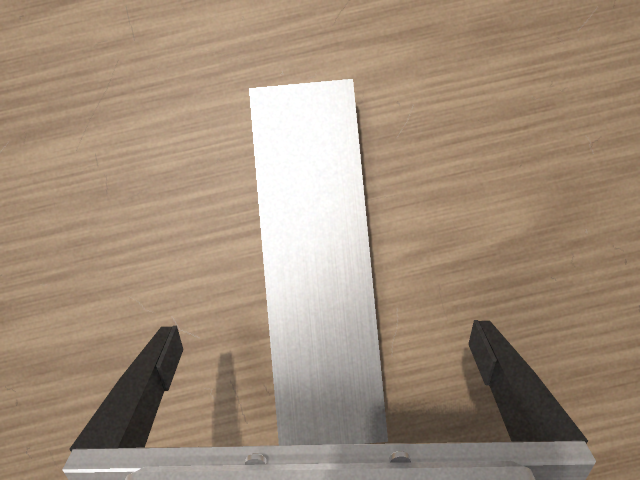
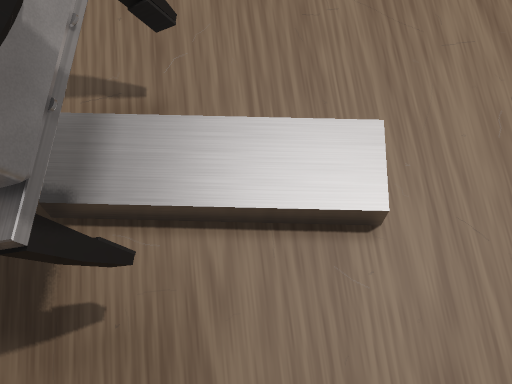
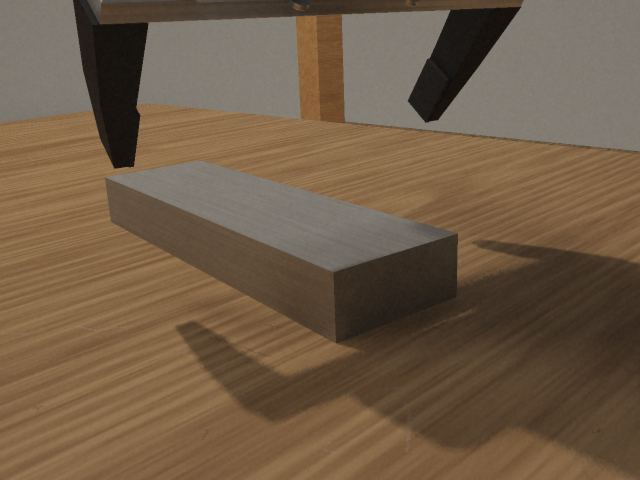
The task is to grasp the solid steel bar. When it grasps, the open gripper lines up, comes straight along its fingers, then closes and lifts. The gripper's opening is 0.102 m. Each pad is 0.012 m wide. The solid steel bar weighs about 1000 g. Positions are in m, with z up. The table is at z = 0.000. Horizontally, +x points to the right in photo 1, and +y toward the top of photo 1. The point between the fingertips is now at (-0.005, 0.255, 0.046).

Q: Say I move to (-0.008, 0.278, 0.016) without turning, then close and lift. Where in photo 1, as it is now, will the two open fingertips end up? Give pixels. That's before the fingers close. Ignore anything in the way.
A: (198, 270) and (437, 265)

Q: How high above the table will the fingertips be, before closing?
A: 0.016 m

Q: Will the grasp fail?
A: No

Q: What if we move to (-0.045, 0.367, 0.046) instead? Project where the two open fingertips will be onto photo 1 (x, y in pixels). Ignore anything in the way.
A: (79, 28) and (356, 22)

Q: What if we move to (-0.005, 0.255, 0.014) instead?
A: (206, 323) and (444, 319)

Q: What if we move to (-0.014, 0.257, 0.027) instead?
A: (175, 323) and (432, 318)

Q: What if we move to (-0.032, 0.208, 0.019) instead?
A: (137, 439) and (384, 435)
